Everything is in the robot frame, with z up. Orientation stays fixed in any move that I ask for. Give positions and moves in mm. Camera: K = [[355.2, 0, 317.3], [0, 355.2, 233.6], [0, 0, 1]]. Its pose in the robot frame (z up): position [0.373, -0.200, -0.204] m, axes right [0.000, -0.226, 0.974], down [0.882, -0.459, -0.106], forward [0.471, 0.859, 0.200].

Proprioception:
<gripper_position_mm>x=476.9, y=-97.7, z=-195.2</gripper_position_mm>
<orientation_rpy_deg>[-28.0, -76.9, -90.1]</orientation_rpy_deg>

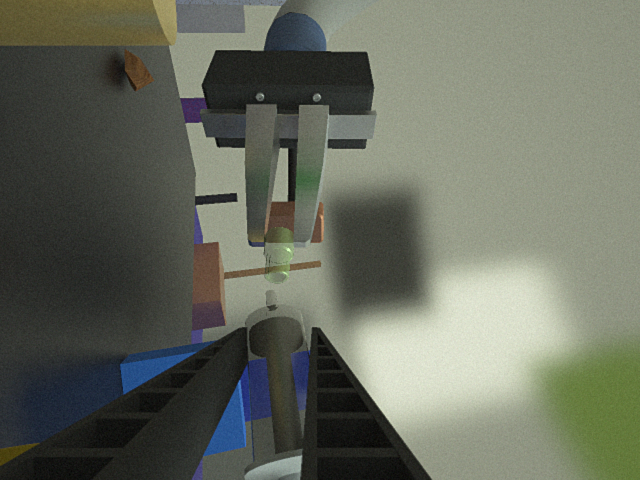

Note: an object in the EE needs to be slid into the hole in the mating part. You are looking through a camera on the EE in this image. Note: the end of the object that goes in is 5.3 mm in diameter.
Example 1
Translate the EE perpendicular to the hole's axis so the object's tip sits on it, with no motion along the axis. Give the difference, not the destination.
x=-1.0, y=-0.9, z=1.9

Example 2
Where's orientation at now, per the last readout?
[-28.0, -76.9, -90.1]

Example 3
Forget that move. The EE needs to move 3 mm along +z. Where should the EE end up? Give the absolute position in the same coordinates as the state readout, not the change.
x=476.9, y=-97.7, z=-192.2
